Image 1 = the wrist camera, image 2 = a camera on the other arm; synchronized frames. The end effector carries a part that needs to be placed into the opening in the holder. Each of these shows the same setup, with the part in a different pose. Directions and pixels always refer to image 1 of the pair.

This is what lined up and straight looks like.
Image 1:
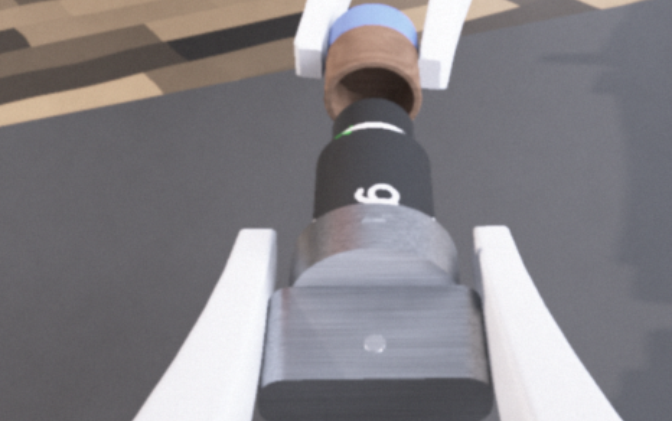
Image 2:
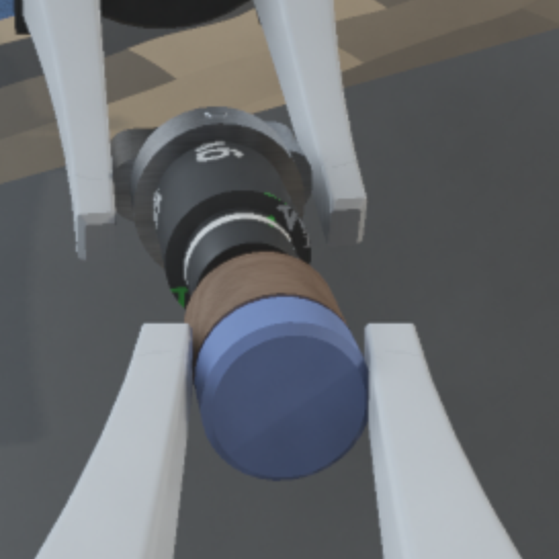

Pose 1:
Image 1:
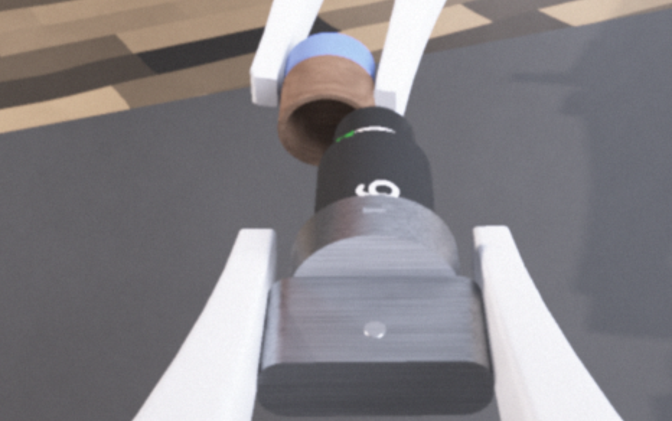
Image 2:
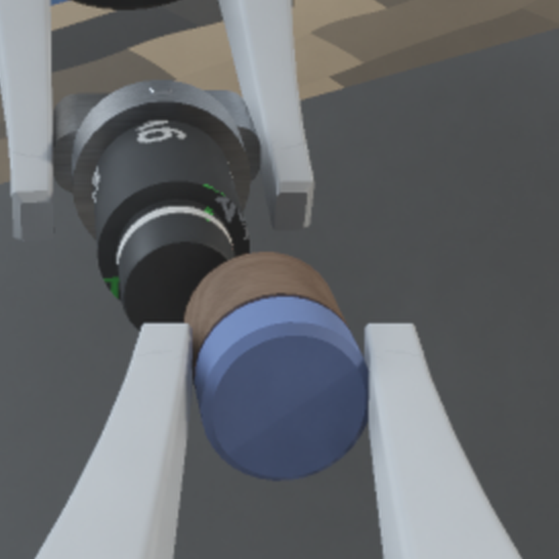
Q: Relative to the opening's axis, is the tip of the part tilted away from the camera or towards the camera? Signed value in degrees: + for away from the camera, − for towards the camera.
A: +5

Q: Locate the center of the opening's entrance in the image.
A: (326, 131)

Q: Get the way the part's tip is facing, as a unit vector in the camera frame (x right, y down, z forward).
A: [-0.01, -0.47, 0.88]

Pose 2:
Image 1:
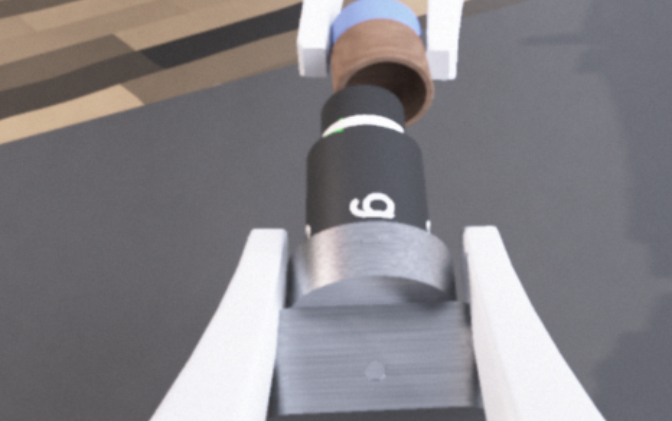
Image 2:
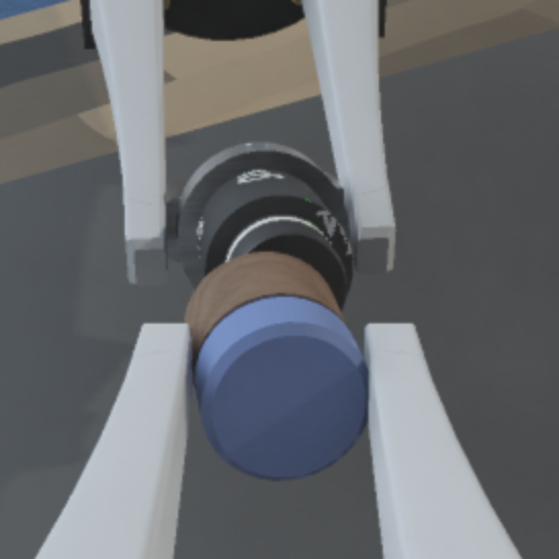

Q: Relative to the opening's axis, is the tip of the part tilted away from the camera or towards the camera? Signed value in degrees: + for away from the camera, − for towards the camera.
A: -10

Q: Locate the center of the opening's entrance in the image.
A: (384, 96)

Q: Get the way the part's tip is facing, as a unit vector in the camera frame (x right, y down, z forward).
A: [-0.05, -0.69, 0.73]

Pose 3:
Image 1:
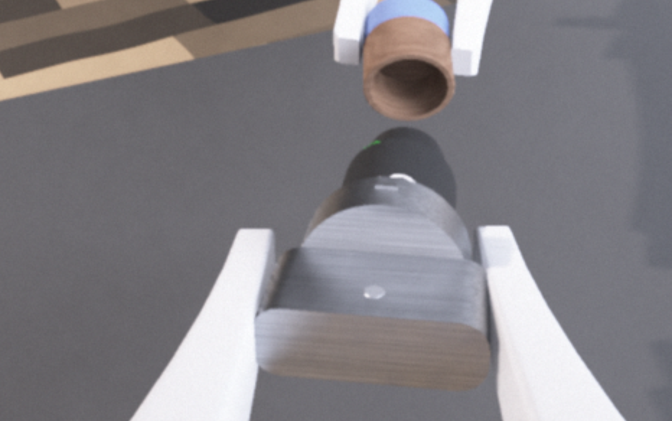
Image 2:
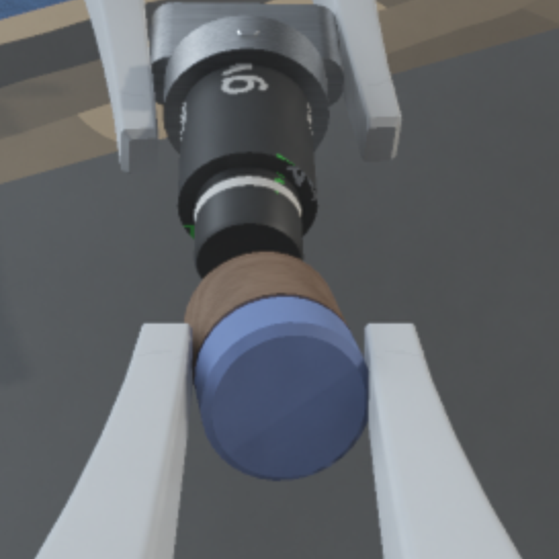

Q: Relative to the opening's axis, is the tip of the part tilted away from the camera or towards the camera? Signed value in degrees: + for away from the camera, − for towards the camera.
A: +21

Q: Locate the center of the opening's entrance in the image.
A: (409, 88)

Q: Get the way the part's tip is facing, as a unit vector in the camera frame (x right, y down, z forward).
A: [0.11, -0.29, 0.95]

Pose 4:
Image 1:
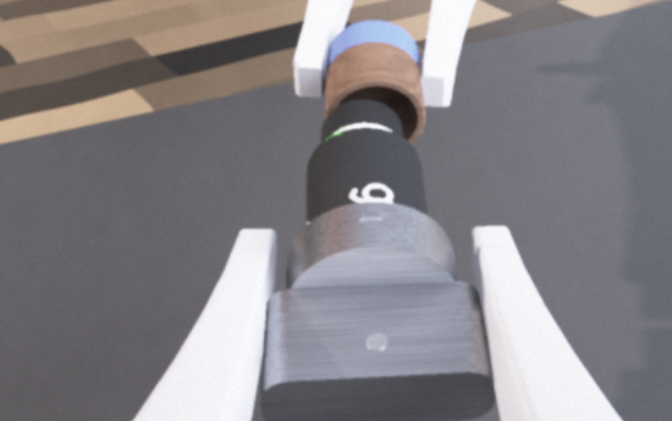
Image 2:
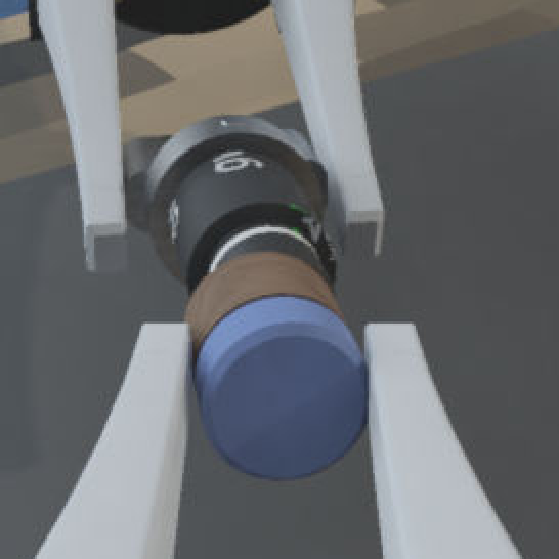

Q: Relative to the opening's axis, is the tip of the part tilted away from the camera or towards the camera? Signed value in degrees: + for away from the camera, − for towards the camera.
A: 0

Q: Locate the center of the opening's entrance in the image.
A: (375, 120)

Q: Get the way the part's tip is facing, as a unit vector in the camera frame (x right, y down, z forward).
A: [-0.06, -0.54, 0.84]

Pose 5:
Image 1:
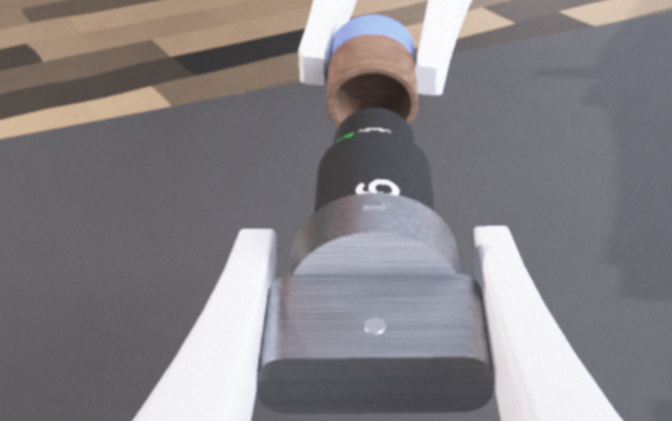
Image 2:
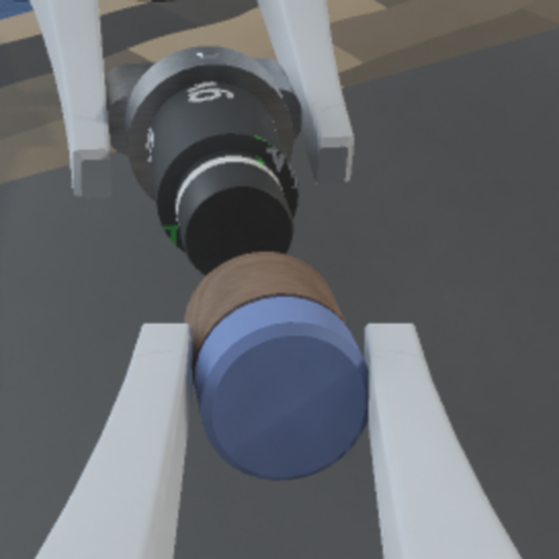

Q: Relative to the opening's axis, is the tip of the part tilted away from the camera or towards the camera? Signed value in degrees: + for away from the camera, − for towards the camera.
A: +4

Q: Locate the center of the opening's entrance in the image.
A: (372, 104)

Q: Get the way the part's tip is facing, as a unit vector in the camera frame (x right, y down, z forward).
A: [-0.01, -0.46, 0.89]
